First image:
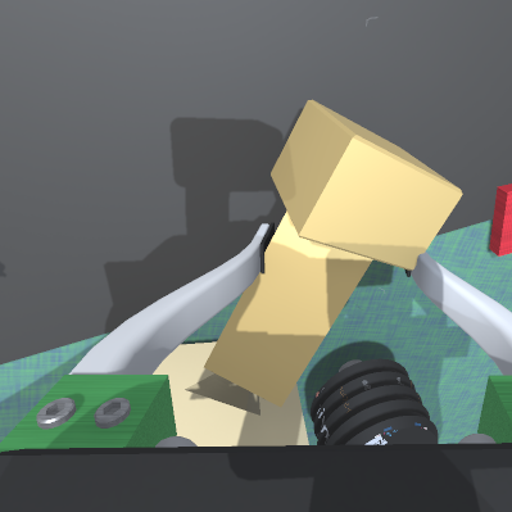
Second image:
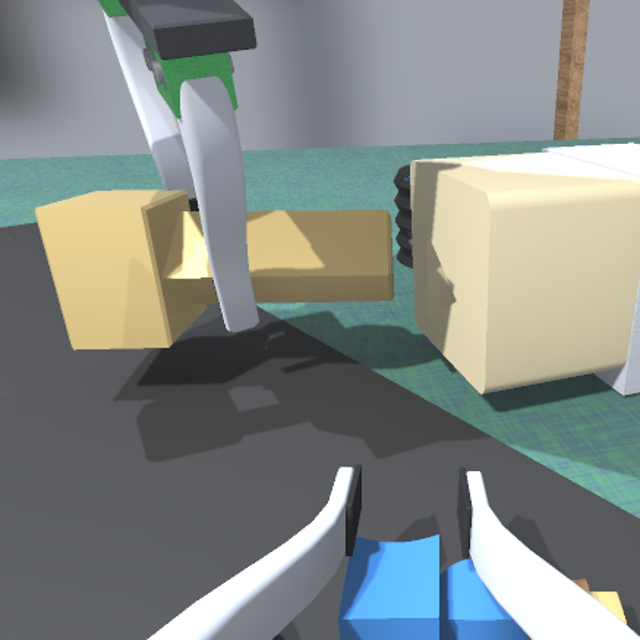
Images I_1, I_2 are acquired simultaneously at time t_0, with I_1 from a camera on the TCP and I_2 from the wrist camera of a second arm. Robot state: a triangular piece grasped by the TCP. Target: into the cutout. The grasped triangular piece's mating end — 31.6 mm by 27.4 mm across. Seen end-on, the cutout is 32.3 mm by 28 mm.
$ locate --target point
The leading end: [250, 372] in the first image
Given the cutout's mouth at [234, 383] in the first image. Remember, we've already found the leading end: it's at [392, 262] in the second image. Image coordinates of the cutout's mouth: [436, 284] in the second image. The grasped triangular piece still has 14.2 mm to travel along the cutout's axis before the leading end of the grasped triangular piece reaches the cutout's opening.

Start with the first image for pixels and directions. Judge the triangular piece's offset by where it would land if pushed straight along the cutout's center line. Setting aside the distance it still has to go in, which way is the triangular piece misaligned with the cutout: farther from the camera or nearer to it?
Nearer
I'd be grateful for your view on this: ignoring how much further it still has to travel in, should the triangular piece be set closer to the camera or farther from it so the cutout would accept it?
farther
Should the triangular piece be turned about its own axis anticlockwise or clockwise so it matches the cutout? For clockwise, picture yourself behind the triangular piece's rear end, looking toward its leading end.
Clockwise
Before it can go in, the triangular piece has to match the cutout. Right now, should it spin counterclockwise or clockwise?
clockwise
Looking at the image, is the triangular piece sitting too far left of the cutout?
No
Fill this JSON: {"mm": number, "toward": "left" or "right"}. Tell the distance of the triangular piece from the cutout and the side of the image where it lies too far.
{"mm": 5.6, "toward": "right"}
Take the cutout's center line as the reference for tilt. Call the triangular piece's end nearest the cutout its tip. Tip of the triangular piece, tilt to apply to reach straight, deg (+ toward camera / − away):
-3°
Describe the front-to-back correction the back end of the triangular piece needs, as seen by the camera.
Leaning toward the camera
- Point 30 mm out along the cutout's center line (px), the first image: [241, 327]
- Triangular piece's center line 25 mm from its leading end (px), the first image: [278, 323]
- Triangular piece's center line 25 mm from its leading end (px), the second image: [318, 263]
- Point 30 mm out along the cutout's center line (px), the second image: [352, 294]
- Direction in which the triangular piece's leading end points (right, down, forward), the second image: [1.00, -0.03, 0.07]
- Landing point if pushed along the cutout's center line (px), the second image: [431, 258]
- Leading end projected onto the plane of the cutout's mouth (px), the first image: [246, 398]
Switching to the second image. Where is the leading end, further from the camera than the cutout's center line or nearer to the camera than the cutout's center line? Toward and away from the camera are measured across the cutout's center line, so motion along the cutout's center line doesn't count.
Further
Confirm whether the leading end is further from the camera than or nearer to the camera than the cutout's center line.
Further
